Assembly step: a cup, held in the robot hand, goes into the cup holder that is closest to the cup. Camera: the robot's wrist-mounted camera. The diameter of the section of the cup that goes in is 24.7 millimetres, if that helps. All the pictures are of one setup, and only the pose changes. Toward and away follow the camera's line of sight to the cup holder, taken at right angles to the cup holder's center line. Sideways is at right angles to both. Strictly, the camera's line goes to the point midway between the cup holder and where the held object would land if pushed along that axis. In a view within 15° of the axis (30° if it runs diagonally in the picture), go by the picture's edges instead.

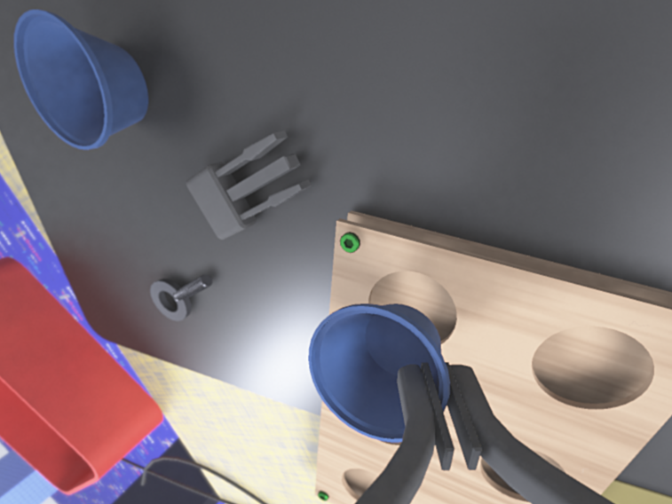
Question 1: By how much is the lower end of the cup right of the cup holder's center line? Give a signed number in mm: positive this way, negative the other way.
1.5
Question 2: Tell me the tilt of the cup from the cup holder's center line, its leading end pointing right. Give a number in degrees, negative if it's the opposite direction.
6
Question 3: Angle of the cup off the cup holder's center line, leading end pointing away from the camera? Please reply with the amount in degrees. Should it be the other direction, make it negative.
8
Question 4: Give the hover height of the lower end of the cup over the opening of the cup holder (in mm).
11.6

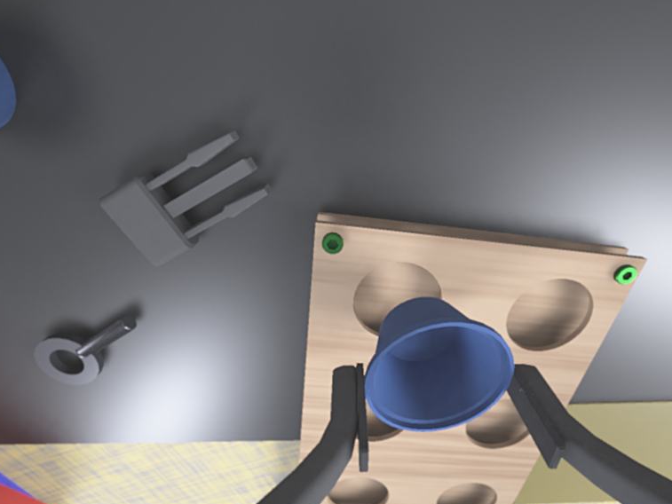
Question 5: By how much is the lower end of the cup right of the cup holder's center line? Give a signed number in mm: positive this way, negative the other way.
4.3
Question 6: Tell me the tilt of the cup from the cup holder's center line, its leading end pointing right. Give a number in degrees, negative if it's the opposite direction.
-2
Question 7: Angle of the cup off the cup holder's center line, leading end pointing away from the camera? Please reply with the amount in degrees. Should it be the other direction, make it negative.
-4
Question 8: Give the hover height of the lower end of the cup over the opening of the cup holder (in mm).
13.0

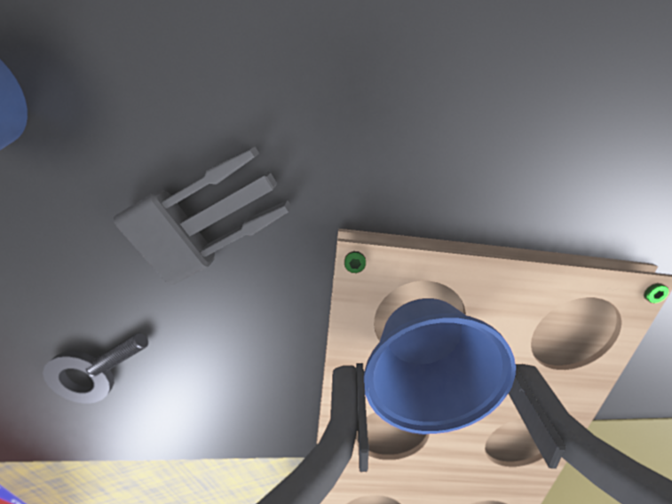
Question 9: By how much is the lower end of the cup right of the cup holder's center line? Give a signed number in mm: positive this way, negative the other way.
0.0
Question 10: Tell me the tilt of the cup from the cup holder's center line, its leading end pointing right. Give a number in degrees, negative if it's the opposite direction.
0
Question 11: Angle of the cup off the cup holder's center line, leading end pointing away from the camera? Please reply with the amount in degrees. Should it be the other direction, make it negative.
0
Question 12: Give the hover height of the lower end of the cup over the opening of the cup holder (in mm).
6.2

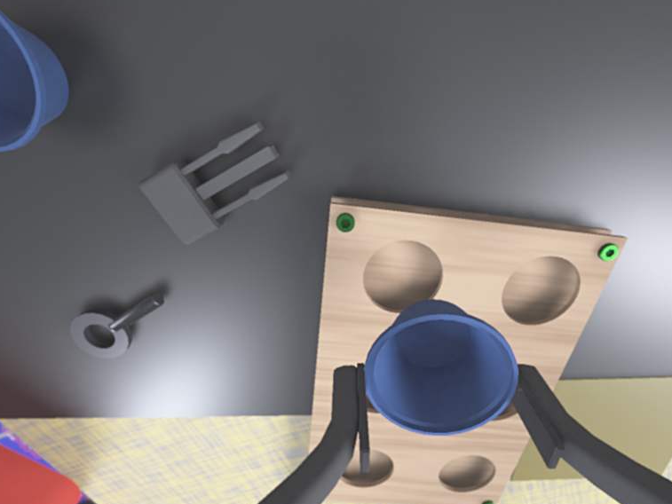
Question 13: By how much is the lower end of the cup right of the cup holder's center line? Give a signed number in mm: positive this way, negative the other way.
2.8
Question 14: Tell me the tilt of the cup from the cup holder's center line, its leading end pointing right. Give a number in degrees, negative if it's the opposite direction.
6
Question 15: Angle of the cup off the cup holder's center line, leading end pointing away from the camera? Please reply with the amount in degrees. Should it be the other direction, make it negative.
4
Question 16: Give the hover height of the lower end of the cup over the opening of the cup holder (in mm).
27.9
